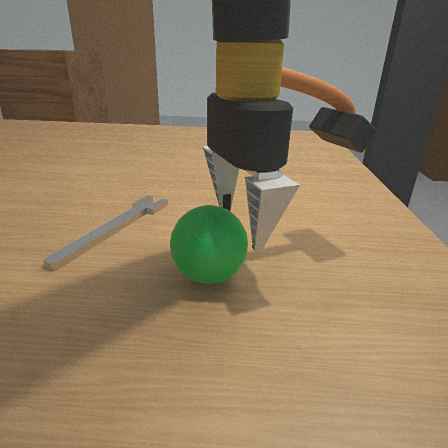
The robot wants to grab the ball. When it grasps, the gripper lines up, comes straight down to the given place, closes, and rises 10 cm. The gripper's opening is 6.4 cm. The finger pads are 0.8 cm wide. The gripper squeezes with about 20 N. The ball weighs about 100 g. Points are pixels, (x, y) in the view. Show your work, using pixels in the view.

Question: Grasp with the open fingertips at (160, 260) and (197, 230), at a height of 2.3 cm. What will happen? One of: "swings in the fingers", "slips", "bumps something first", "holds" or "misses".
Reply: Way in: clear.
The fingers overlap it by 2.9 cm from their tips.
They meet a corner or a slope.
That's too steep for friction to hold.
Answer: slips
